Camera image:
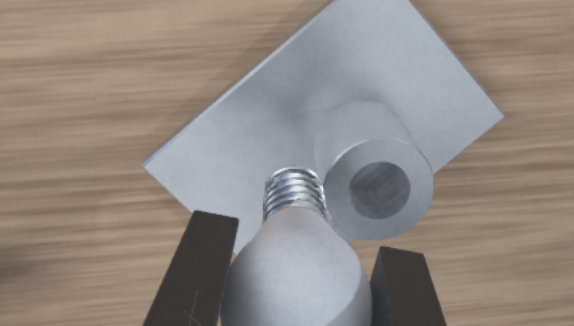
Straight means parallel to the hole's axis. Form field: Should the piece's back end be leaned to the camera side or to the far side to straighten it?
The back end should be leaned 10° to the camera side.
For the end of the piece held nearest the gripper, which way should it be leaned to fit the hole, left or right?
right
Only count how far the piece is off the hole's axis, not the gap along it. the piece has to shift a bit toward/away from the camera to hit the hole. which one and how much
away, 7.8 mm
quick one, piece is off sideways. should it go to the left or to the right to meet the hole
to the right
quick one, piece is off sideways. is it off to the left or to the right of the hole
to the left
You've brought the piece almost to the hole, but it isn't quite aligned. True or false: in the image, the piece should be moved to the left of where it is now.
False
